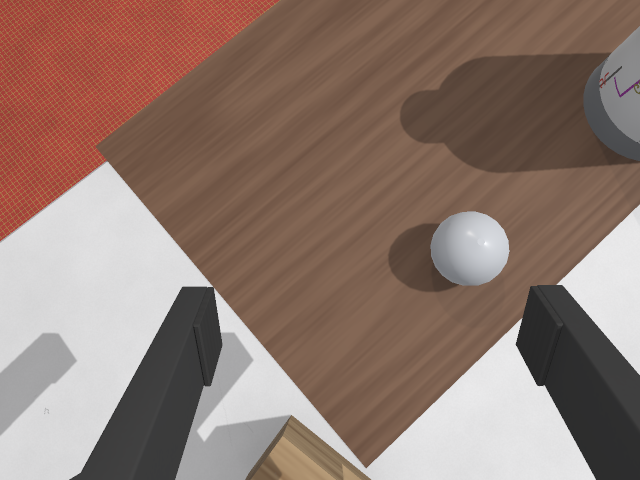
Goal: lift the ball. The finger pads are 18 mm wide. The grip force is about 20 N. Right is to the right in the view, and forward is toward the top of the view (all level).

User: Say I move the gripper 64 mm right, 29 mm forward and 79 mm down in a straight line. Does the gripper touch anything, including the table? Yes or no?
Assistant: No
